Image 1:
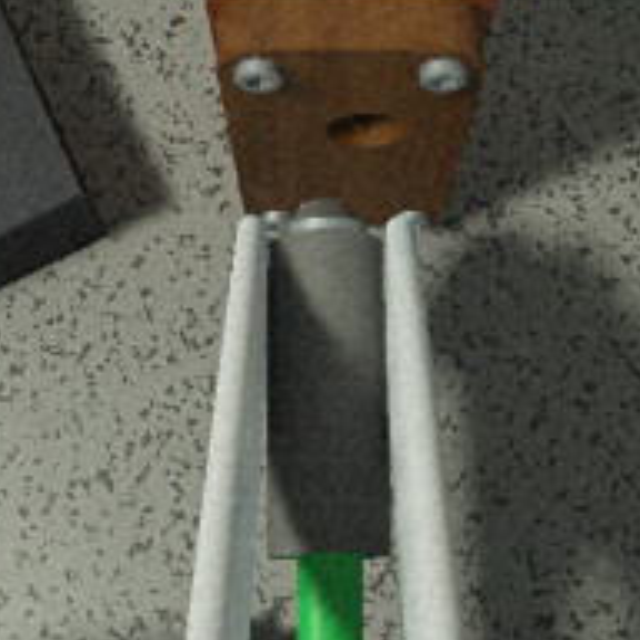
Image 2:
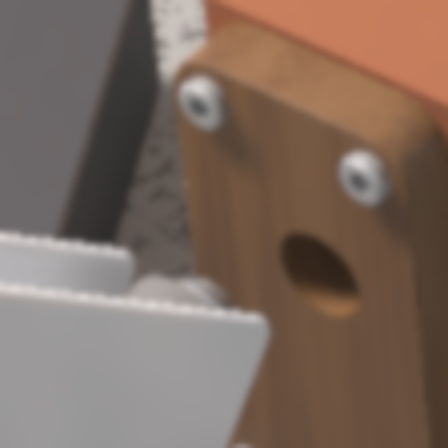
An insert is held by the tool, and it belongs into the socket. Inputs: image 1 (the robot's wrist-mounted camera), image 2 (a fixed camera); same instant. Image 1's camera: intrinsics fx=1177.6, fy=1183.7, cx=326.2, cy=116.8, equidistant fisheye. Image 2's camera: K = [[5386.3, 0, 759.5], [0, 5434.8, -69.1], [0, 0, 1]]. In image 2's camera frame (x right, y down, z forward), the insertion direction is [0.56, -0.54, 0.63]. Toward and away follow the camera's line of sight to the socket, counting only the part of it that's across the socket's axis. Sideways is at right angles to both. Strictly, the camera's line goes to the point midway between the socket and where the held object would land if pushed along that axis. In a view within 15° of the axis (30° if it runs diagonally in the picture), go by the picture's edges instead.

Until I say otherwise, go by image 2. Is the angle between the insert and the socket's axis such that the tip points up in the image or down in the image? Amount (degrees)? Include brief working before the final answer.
Tip at (214, 305)
10 mm back along its center line: (158, 357)
If it were straight, that would be at (157, 358)
The difference has a component of 0.2 px up in the image
At about 9.05 px/mm, that's 0.2 / 9.05 = 0.0 mm
Its back end leans asin(0.0 / 10) = 0° that way
Answer: 0°
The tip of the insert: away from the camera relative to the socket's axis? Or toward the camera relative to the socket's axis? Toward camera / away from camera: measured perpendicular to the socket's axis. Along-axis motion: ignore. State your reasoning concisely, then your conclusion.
Image 2: tip at (214, 305), socket at (319, 274)
Image 1: tip at (325, 207), socket at (366, 130)
Let g be the gap along the axis, d the offset away from image 2's camera, and s the offset downward in image 2
s ≈ -5.5 mm
In image 2 it looks 11.0 mm out along the axis: 0.84 g + 0.55 d = 11.0
In image 1 it looks -5.7 mm across the axis (right is positive): -0.62 d + 0.79 s = -5.7
Solving: g = 11.7 mm, d = 2.2 mm
Answer: away
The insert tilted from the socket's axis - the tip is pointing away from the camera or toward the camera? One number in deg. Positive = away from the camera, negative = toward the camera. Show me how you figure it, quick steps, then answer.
Tip at (214, 305)
10 mm back along its center line: (158, 357)
If it were straight, that would be at (157, 358)
The difference has a component of 1.2 px toward the camera
At about 4.74 px/mm, that's 1.2 / 4.74 = 0.3 mm
Its back end leans asin(0.3 / 10) = 2° that way, so its tip points away from the camera
Answer: 2
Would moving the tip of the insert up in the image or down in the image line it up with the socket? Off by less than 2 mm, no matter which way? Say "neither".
down
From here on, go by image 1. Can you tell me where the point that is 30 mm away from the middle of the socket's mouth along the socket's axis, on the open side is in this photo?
(369, 344)
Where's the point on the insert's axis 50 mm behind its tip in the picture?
(330, 590)
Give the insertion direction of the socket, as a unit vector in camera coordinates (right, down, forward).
[0.00, -0.92, 0.39]
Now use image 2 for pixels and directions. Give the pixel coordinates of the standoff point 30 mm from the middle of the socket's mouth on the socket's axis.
(151, 432)
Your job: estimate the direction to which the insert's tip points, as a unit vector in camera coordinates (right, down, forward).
[0.55, -0.52, 0.65]
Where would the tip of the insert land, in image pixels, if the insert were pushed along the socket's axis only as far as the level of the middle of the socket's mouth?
(278, 245)
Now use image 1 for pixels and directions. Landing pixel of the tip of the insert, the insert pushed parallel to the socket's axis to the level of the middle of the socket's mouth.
(325, 126)
